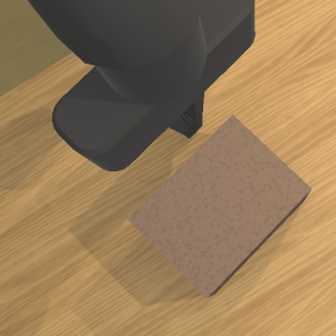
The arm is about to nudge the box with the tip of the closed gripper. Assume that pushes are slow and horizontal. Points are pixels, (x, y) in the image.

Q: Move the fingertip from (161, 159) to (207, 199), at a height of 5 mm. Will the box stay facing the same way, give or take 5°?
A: Yes.
